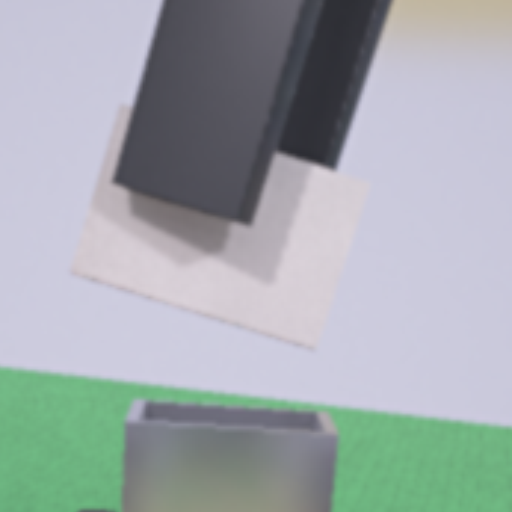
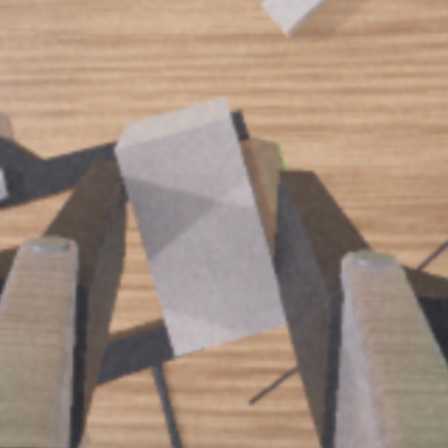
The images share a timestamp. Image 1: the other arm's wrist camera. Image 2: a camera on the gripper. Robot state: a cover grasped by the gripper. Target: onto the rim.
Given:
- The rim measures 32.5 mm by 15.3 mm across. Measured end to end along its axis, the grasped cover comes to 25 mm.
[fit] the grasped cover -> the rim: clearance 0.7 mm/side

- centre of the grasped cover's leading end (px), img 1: [195, 309]
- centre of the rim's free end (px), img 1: [231, 416]
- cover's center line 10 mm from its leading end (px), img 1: [214, 248]
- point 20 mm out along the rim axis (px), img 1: [239, 291]
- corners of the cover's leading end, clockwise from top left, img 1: [69, 273], [89, 273], [304, 341], [315, 351]
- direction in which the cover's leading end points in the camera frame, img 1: [-0.30, 0.95, 0.10]
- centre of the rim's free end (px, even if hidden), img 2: [221, 227]
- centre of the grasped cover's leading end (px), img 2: [201, 200]
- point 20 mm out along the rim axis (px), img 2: [208, 235]
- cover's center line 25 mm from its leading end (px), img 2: [202, 237]
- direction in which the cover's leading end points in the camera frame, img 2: [-0.03, -0.06, 1.00]
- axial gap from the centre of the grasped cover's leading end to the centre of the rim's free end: 16.6 mm
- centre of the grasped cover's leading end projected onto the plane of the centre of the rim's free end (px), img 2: [212, 197]
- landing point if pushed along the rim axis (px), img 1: [188, 413]
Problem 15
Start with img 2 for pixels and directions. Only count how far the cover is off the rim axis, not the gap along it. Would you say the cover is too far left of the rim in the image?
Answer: Yes
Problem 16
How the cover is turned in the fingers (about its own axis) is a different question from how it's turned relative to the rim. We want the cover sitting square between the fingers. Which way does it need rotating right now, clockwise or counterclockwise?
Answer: It needs rotating clockwise, by 19°.
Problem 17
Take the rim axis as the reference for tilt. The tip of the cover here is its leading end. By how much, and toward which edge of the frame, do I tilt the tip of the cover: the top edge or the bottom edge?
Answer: 12° toward the bottom edge
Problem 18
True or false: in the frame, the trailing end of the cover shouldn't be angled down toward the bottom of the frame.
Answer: True
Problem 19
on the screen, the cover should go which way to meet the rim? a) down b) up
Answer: a
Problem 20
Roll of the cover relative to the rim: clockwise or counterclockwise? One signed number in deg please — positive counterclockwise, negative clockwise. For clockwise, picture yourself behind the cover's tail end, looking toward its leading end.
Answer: -1
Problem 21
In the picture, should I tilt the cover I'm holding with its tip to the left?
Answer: No
